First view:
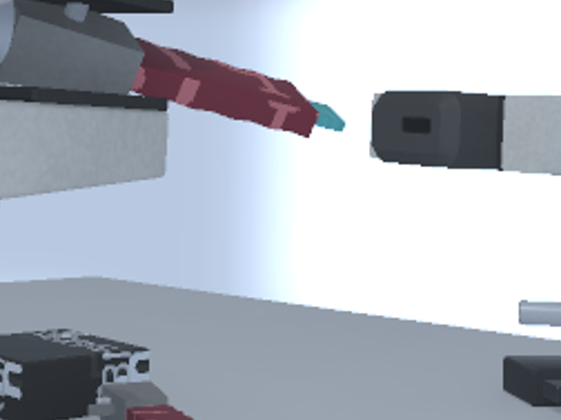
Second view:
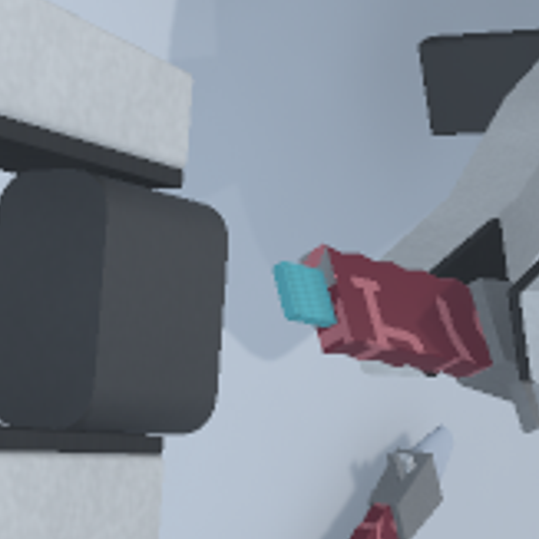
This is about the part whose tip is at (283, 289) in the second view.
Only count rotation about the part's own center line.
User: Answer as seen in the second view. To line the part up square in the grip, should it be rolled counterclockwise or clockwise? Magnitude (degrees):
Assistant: clockwise, 25°
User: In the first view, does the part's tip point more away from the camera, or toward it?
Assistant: away
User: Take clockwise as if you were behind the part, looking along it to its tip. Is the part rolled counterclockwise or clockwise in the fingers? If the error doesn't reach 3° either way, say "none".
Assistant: clockwise
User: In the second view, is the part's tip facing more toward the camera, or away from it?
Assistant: toward
